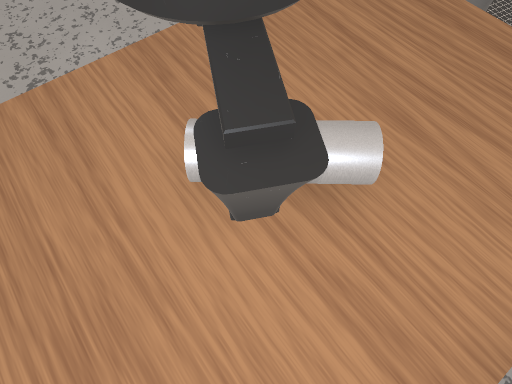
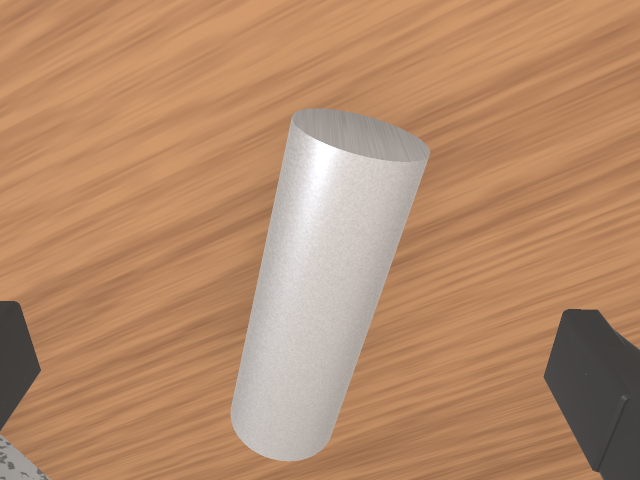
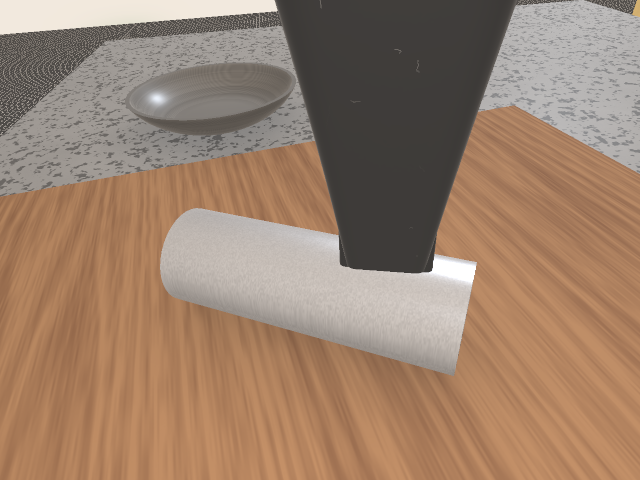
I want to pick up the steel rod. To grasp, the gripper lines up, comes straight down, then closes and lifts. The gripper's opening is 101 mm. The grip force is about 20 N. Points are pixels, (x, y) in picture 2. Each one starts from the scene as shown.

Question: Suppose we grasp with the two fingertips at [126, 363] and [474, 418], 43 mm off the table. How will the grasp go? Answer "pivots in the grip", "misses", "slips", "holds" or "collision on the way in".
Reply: misses

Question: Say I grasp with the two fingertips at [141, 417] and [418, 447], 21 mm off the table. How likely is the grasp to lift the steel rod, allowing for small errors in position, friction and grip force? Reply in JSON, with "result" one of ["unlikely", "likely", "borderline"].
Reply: {"result": "unlikely"}
